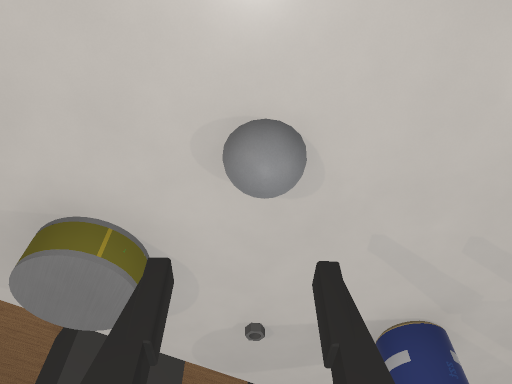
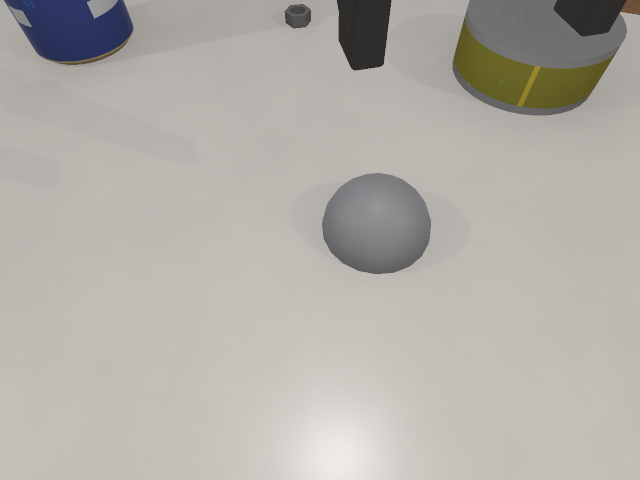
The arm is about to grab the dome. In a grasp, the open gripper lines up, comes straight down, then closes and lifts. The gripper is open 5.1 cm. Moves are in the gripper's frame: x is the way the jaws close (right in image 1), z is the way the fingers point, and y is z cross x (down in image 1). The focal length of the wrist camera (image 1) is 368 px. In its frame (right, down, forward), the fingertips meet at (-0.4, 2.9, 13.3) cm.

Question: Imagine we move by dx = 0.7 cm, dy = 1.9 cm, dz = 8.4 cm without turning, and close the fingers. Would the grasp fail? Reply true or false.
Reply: true

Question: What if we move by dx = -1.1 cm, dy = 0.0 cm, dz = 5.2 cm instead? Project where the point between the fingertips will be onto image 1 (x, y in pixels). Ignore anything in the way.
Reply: (222, 183)

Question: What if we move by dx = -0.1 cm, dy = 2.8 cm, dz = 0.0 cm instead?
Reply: (239, 316)

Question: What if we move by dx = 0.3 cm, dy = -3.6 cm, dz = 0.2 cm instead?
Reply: (254, 188)

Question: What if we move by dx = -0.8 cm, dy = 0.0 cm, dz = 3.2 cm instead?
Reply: (227, 211)

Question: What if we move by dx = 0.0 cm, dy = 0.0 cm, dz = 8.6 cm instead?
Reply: (247, 146)

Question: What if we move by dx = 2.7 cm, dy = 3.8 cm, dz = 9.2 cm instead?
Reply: (288, 194)

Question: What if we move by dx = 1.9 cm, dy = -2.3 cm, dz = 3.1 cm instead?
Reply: (295, 171)

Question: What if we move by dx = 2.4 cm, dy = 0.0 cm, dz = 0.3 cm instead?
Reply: (308, 266)
